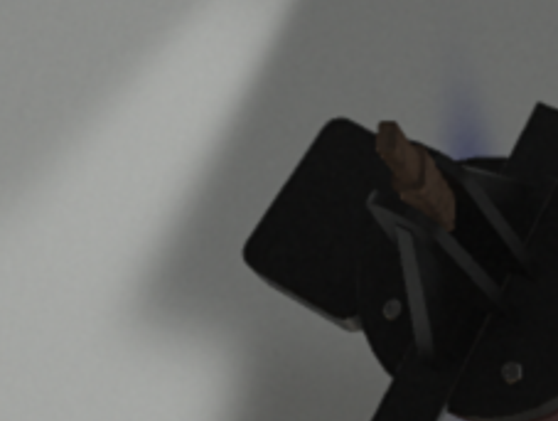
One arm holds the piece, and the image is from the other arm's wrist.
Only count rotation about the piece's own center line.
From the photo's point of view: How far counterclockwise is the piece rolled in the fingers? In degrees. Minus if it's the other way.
+27
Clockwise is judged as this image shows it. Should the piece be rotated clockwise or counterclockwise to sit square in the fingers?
clockwise
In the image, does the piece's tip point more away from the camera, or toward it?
toward
